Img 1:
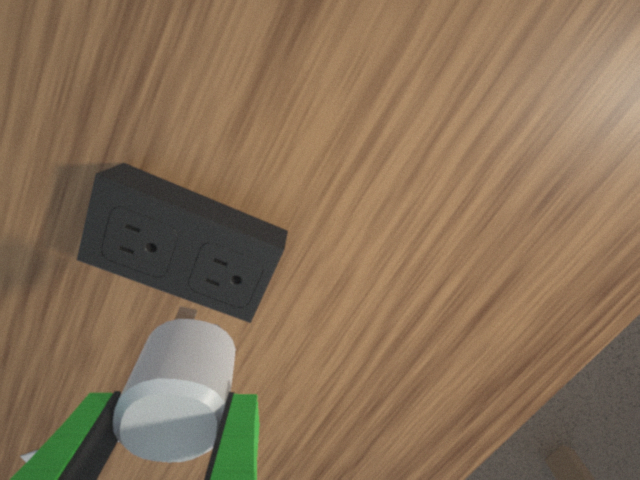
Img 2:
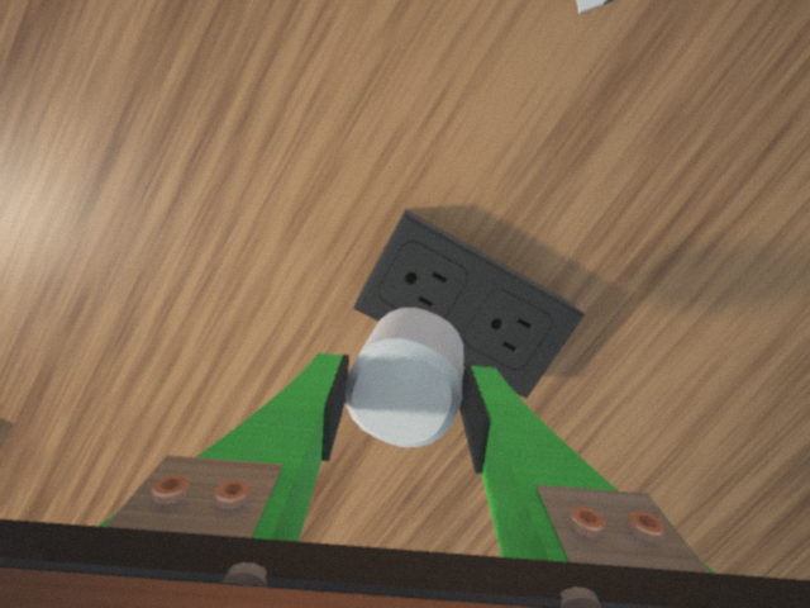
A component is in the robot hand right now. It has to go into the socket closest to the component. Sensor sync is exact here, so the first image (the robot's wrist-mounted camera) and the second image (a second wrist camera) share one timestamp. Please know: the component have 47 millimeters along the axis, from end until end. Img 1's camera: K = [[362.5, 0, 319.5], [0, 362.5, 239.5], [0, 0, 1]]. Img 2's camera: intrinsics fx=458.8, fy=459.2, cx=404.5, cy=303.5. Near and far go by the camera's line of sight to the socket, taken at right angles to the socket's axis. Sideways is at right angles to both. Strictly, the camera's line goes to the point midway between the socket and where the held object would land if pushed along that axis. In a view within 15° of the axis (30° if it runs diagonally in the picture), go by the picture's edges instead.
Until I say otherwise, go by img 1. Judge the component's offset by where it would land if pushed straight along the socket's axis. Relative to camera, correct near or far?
Far
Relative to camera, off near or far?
Near
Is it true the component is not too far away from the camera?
Yes
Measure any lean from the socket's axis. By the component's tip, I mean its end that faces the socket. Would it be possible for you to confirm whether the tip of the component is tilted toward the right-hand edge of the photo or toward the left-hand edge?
It is tilted toward the left-hand edge.
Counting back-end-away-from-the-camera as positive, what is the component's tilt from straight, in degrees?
-4 degrees
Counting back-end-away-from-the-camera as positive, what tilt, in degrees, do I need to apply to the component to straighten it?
4 degrees
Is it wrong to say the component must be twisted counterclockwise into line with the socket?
Yes
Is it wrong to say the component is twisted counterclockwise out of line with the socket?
No
